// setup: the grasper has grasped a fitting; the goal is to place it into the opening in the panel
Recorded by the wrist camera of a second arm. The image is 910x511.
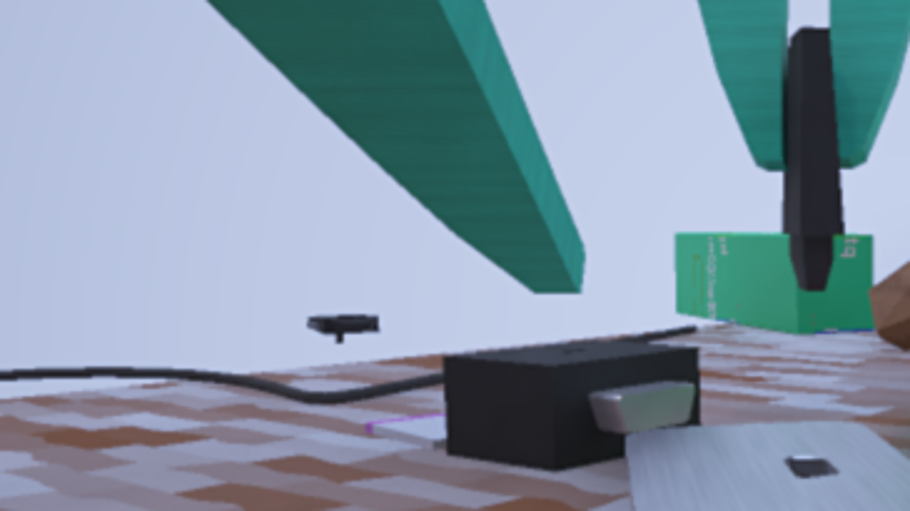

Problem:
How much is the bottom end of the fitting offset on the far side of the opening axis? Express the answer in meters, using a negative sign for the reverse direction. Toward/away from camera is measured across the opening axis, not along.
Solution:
-0.0002
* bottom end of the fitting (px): (812, 290)
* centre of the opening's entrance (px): (811, 466)
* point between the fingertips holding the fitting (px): (808, 165)
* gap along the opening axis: 0.0264 m
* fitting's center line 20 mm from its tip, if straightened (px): (810, 153)
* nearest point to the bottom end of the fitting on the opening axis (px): (809, 290)
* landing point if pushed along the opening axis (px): (815, 466)
